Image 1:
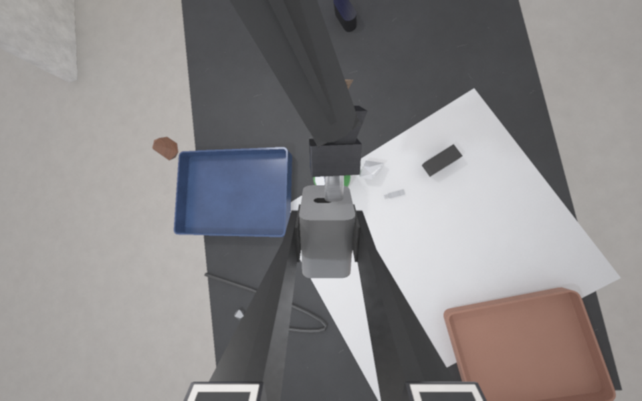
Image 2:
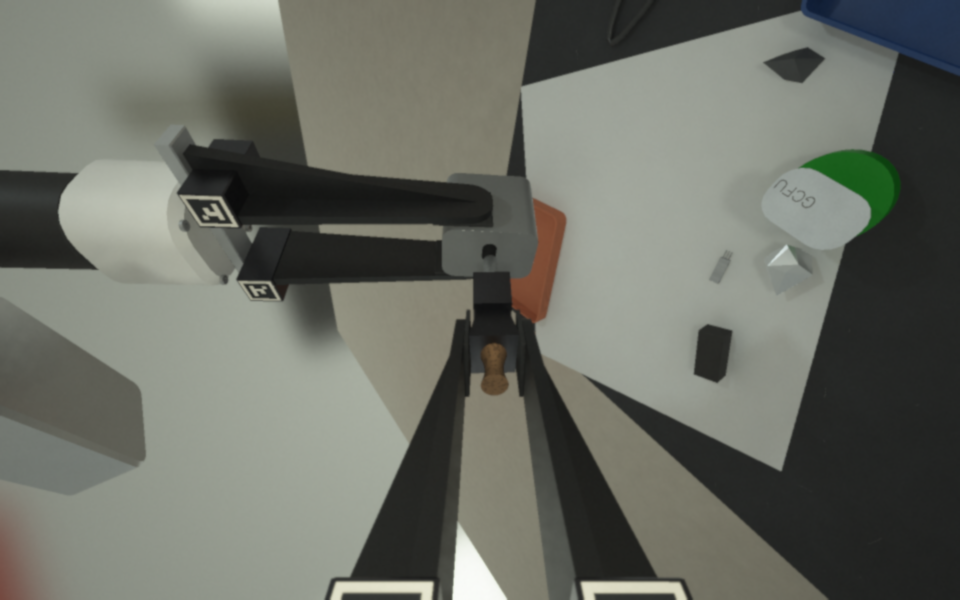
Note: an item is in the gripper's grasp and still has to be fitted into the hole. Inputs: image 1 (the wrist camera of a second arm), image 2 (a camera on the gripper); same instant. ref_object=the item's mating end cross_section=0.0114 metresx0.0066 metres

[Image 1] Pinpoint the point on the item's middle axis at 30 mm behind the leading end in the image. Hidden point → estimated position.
(334, 151)

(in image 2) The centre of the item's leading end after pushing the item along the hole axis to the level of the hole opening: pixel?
(490, 262)

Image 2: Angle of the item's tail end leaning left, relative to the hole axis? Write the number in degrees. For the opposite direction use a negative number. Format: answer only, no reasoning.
0

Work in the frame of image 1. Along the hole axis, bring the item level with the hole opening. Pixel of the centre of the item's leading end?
(334, 199)

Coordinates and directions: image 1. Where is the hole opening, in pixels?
(322, 200)

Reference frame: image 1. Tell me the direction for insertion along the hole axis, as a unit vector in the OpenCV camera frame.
[0.00, 0.87, 0.49]

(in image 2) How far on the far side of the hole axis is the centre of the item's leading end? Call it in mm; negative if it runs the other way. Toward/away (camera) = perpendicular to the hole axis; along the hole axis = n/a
7

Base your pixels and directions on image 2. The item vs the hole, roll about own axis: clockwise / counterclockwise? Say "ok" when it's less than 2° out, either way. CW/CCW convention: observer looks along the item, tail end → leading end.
Counterclockwise

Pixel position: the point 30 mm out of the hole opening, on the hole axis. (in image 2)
(490, 303)

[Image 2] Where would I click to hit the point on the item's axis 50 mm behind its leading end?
(493, 351)

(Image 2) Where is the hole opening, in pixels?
(489, 252)

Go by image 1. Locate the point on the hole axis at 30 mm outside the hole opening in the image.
(323, 152)

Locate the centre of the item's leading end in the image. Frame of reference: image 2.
(490, 263)

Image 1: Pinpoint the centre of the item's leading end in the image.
(334, 199)
